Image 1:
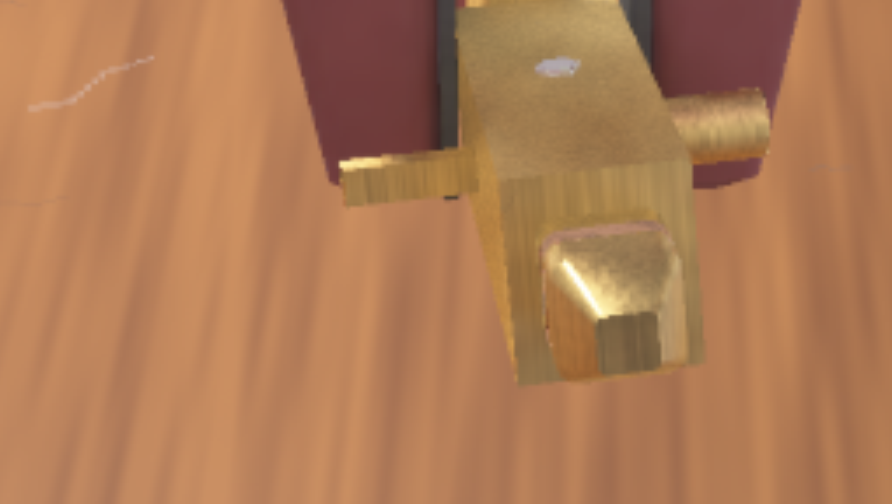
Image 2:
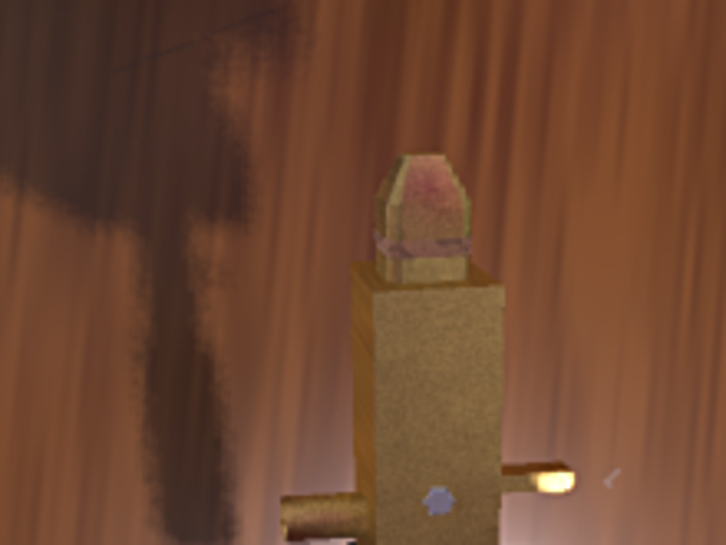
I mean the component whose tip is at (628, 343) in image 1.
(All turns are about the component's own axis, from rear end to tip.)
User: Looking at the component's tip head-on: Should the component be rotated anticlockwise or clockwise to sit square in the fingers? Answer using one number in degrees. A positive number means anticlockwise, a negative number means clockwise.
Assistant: -5
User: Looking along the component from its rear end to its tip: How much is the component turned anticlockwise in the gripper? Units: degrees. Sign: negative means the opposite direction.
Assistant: -5
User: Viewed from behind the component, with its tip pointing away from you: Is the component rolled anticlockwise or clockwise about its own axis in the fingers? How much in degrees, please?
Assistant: 5 deg clockwise
